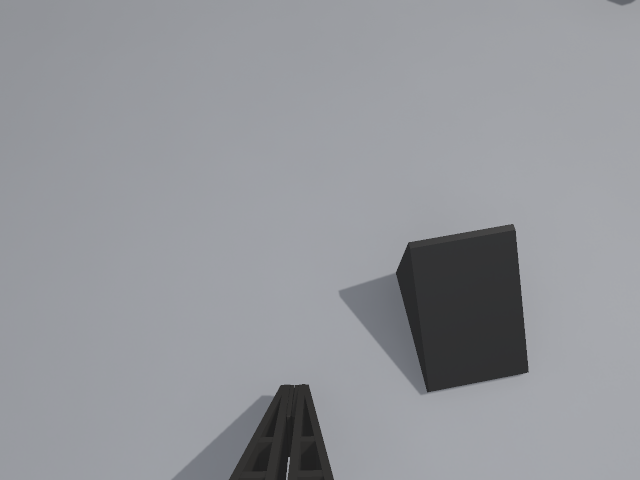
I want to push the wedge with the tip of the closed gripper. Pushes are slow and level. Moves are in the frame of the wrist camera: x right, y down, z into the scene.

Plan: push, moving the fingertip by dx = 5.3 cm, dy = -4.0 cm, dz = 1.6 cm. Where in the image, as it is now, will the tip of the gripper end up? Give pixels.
[453, 268]

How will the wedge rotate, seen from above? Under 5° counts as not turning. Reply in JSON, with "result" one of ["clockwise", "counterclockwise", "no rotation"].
{"result": "clockwise"}

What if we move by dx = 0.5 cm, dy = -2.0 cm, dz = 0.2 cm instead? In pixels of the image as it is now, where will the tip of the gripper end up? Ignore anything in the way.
[311, 335]

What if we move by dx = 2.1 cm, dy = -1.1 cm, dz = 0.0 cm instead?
[363, 367]

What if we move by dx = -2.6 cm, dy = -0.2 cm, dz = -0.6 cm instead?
[205, 405]

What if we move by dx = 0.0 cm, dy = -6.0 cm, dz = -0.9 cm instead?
[293, 200]
